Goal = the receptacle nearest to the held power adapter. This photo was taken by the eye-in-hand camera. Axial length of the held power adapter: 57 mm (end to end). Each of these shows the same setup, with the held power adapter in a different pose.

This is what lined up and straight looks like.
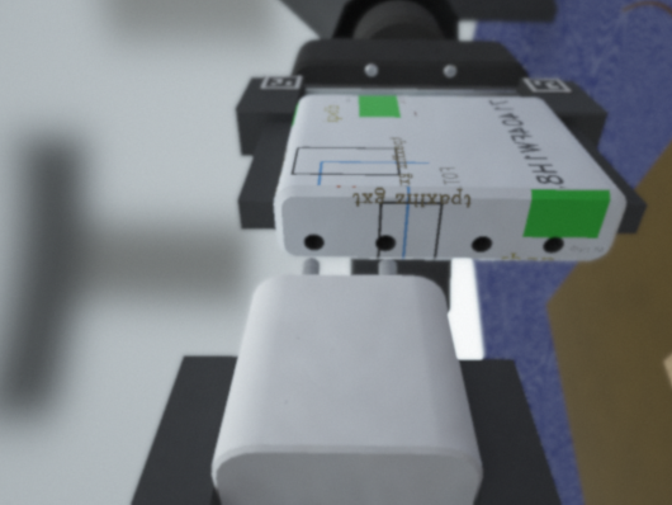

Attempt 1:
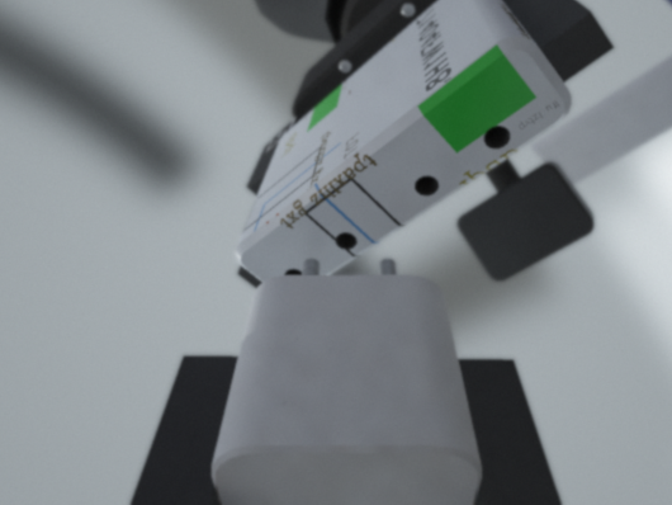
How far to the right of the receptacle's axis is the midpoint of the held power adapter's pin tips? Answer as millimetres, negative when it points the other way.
7.7
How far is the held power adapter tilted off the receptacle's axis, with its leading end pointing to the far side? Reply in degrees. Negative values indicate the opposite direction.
2
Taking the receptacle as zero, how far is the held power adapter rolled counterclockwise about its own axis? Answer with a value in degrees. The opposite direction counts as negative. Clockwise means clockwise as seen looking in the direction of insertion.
-42
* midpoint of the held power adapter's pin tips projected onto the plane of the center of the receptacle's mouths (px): (350, 254)
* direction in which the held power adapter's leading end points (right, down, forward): [0.01, -0.54, 0.84]

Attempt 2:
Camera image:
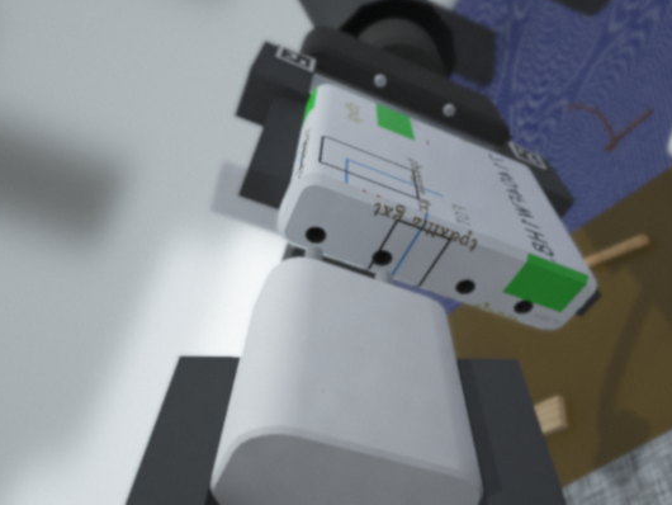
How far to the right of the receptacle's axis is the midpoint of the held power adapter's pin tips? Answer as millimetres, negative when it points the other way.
0.1
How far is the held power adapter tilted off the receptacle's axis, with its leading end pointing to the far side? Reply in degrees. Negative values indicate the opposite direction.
0
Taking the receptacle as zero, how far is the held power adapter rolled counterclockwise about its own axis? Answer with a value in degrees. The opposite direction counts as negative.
0
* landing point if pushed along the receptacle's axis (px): (349, 246)
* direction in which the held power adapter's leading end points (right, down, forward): [0.01, -0.54, 0.84]

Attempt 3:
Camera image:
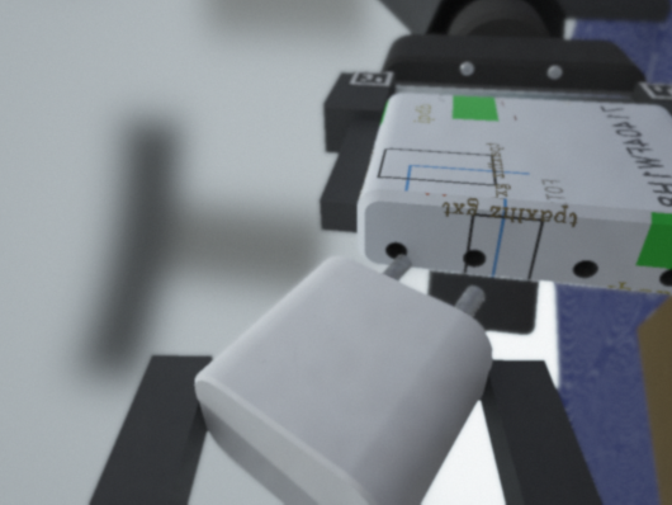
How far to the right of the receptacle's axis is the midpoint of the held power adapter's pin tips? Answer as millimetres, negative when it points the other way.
1.4
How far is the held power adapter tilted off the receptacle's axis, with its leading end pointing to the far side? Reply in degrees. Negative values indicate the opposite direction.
0
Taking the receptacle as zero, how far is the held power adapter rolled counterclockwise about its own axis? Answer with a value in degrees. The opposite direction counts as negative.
-1
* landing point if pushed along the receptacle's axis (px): (440, 262)
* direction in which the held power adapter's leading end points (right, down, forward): [0.58, -0.47, 0.67]

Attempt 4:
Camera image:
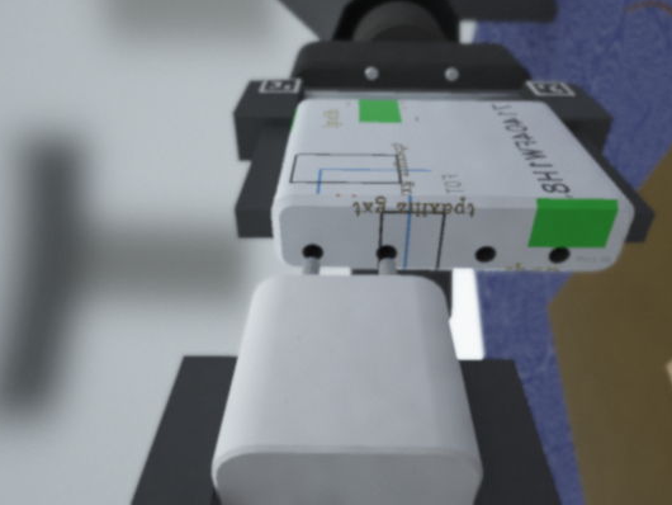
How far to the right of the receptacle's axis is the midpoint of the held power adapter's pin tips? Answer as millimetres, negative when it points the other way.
0.0
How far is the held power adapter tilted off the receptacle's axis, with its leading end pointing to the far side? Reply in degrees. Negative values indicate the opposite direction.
0
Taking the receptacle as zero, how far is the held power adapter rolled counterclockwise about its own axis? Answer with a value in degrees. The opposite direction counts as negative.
0
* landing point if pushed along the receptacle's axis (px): (349, 253)
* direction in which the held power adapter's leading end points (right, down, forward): [0.01, -0.54, 0.84]

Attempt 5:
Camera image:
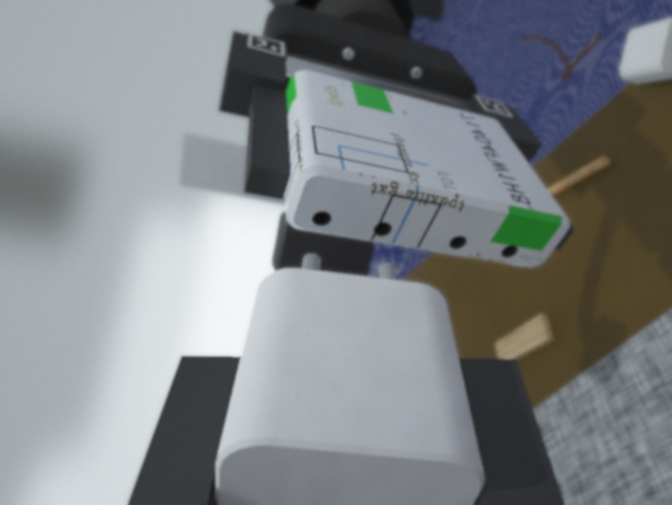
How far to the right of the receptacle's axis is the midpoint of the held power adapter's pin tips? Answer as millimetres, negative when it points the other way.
-2.8
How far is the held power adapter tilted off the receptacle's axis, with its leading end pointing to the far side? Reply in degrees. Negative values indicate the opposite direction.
7
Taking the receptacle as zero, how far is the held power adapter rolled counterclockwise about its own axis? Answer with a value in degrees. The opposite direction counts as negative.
10
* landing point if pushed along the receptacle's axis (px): (340, 209)
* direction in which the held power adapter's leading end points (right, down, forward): [0.01, -0.54, 0.84]

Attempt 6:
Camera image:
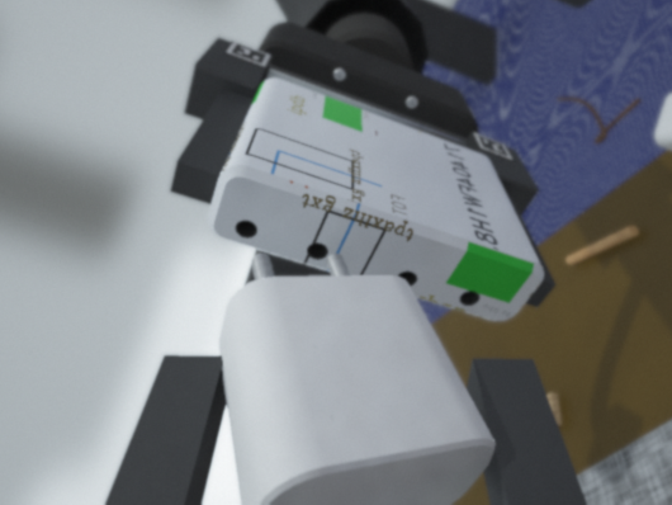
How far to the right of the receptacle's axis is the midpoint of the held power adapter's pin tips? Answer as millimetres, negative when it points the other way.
4.6
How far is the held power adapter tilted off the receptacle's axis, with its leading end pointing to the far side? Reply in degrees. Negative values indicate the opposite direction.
-3
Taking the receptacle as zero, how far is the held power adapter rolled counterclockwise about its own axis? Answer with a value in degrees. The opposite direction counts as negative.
5
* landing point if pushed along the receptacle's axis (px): (300, 241)
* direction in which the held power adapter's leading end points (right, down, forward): [-0.31, -0.60, 0.74]

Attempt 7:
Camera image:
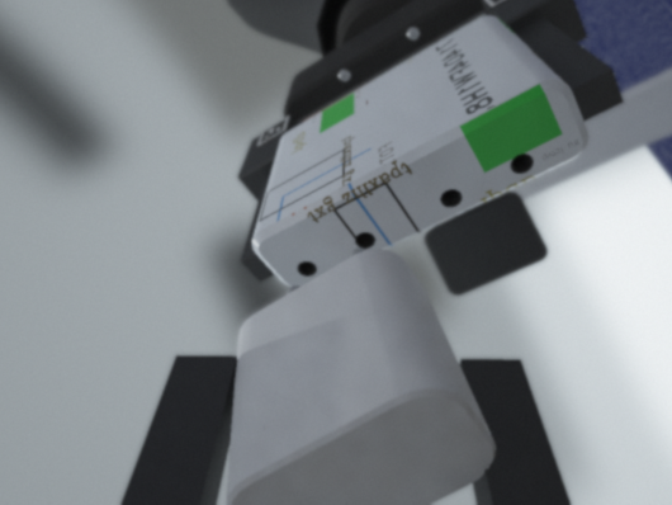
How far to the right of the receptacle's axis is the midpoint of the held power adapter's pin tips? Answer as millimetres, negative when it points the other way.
-2.1
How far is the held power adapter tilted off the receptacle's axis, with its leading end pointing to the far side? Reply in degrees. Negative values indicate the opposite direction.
6
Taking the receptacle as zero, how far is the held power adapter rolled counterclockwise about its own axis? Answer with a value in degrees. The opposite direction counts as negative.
-1
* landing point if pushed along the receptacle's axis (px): (328, 246)
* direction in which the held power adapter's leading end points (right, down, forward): [-0.14, -0.45, 0.88]
